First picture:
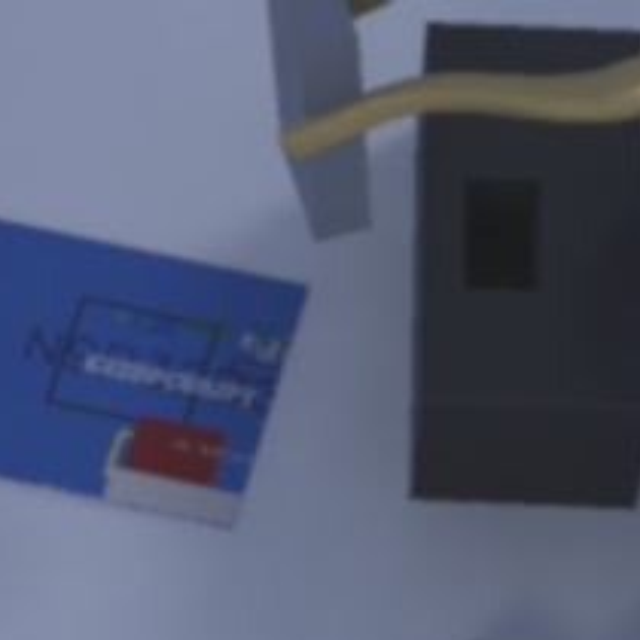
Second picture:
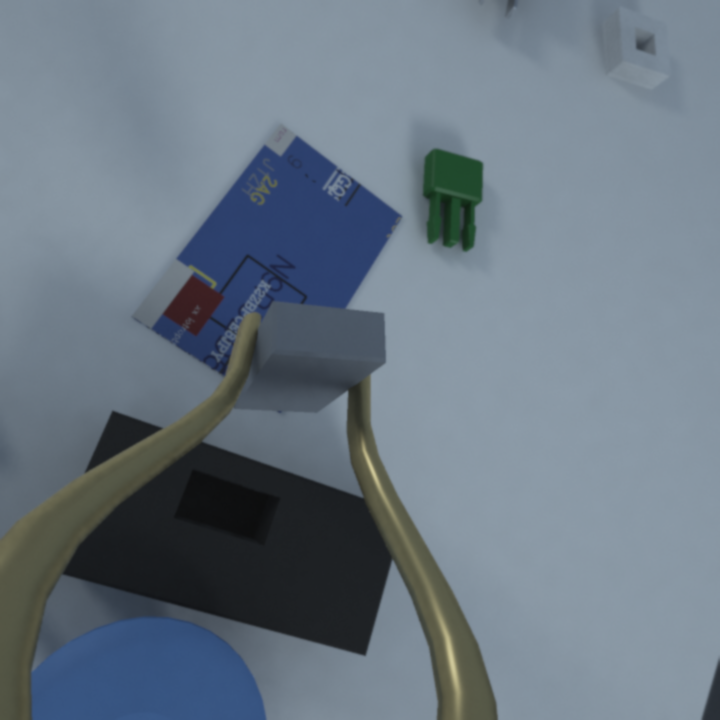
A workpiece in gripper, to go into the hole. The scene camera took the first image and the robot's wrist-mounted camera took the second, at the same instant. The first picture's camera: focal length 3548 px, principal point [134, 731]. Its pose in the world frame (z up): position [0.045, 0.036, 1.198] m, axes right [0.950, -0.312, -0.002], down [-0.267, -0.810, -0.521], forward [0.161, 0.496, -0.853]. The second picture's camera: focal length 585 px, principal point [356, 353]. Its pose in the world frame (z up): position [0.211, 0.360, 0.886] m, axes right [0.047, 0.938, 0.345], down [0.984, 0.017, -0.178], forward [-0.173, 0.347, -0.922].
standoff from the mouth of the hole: 9.8 mm
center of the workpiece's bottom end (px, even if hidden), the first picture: [326, 189]
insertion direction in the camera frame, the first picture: [0.00, 0.52, 0.85]
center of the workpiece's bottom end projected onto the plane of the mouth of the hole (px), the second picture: [268, 396]
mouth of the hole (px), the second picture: [228, 507]
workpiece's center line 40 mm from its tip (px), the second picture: [317, 346]
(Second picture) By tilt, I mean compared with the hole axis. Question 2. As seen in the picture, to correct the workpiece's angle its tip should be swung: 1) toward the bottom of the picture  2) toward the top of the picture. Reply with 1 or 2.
2
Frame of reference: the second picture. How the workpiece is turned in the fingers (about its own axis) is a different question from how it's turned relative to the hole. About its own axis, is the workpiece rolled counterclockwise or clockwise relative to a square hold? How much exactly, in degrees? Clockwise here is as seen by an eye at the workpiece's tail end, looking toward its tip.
counterclockwise, 17°
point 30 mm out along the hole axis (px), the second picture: [249, 516]
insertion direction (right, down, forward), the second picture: [-0.34, 0.18, 0.92]
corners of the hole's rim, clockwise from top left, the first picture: [465, 177], [539, 180], [540, 291], [464, 288]
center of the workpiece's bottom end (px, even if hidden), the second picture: [276, 392]
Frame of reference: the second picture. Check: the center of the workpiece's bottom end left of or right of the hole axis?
right
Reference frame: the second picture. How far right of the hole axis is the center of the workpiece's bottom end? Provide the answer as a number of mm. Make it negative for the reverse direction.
+9.3
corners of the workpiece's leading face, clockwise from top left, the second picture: [237, 374], [313, 379], [313, 410], [236, 406]
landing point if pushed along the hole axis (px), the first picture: [323, 227]
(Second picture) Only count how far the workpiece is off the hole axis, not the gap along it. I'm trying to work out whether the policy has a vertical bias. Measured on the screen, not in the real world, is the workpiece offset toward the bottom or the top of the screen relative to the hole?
Top
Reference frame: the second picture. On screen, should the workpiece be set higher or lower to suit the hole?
lower
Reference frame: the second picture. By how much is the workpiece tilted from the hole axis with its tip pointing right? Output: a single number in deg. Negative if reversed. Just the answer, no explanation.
+1
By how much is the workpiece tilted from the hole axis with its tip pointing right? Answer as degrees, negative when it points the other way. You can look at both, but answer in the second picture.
+1
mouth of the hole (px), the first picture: [502, 233]
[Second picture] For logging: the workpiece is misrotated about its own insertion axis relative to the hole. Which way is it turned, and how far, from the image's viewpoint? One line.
counterclockwise 17 degrees
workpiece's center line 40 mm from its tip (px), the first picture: [313, 33]
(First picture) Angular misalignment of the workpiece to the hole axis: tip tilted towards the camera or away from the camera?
away
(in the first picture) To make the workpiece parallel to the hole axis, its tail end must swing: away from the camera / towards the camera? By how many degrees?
away, 3°
